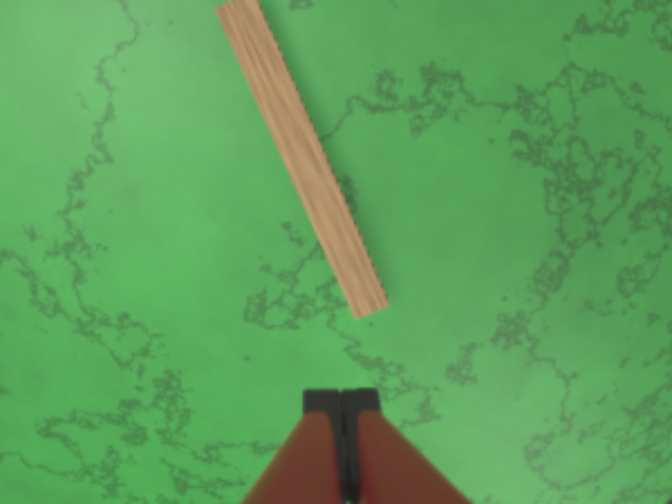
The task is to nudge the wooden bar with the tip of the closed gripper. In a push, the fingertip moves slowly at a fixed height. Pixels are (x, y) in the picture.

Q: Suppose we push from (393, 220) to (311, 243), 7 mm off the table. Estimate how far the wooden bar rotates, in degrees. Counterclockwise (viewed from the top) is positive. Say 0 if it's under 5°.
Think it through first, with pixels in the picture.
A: In the picture, it goes mostly left.
The center of mass is at (307, 162).
The push's line passes below the center of mass.
Pushing left, below the center of mass, turns it clockwise.
Answer: -21
